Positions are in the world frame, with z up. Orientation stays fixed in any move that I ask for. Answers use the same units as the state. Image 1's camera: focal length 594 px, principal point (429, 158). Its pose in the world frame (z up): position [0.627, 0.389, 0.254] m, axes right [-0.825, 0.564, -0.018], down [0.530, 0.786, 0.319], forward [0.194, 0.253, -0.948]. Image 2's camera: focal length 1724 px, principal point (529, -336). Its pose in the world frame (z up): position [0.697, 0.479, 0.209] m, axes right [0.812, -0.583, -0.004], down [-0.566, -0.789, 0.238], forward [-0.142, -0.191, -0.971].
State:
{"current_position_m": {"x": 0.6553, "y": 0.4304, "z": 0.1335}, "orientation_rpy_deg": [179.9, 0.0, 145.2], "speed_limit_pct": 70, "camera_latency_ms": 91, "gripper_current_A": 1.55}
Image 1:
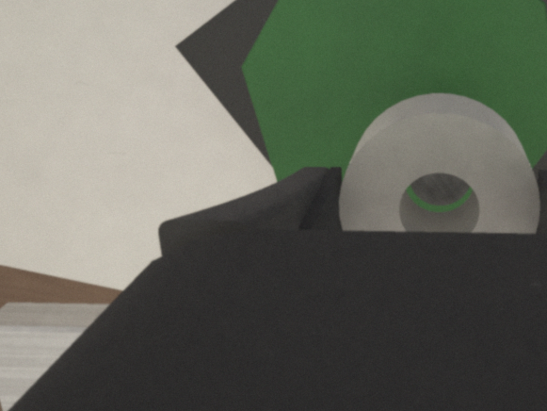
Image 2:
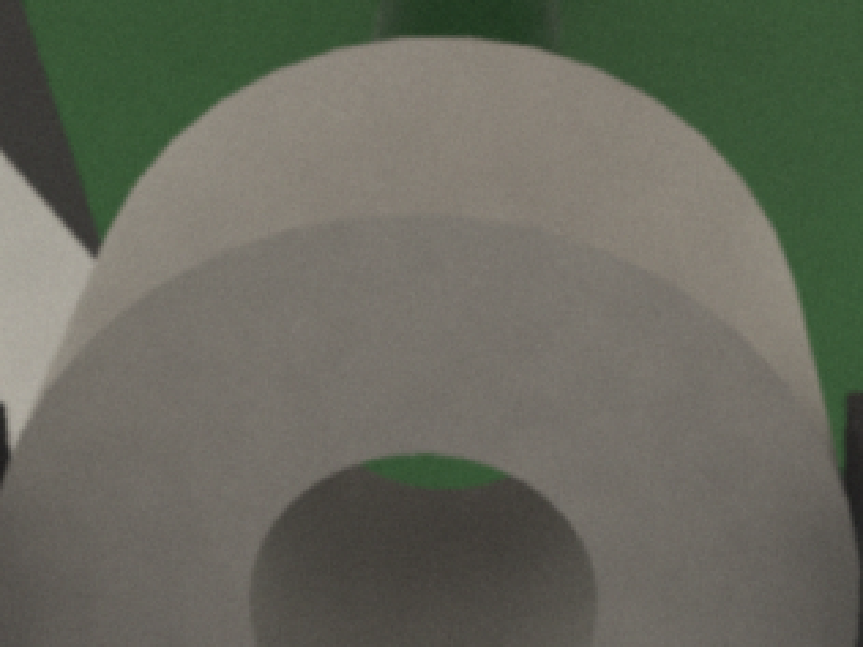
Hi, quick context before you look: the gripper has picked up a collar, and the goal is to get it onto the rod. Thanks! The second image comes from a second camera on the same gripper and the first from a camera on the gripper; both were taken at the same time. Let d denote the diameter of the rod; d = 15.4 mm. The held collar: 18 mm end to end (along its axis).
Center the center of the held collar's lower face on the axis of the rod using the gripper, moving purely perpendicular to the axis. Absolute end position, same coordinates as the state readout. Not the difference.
{"x": 0.6553, "y": 0.4308, "z": 0.1335}
